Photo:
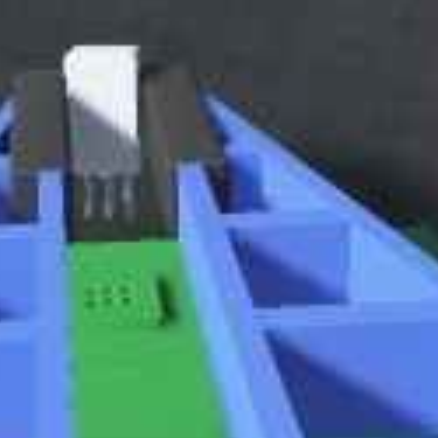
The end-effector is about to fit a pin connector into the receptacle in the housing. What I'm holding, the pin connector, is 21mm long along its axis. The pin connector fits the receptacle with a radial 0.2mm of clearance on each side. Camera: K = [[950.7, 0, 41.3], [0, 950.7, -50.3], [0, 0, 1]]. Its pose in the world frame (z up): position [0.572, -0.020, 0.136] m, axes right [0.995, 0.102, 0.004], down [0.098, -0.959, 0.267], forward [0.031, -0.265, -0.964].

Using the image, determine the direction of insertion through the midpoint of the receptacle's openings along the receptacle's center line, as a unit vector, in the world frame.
[0.16, -0.99, 0.00]
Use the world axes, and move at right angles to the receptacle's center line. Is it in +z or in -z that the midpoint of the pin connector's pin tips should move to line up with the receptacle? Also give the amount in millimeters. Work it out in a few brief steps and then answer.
Move right ≈ -0.5 mm, along [0.99, 0.16, 0.05]
Move away from the camera ≈ 8.5 mm, along [0.05, 0.01, -1.00]
z: -0.5 × 0.05 + 8.5 × -1.0 = -8.5 mm
Answer: -z, 8.5 mm
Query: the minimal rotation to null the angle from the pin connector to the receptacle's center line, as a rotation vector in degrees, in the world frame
[11, 2, 0]
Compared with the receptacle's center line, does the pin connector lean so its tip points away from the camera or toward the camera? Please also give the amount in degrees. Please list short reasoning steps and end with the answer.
Tip at (110,213)
20 mm back along its center line: (103,59)
If it were straight, that would be at (104,68)
The difference has a component of 11.6 px away from the camera
At about 3.09 px/mm, that's 11.6 / 3.09 = 3.8 mm
Its back end leans asin(3.8 / 20) = 11° that way, so its tip points toward the camera
Answer: Toward, 11°
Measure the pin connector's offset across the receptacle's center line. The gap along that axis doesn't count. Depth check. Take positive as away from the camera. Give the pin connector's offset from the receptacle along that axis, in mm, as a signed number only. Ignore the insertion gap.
-8.5
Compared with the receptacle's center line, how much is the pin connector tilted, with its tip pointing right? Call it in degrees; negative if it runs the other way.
0
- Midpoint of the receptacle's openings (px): (110,295)
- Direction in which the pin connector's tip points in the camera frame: [0.05, 1.00, 0.08]
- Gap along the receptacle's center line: 18.2 mm
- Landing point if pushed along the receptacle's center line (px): (115,335)
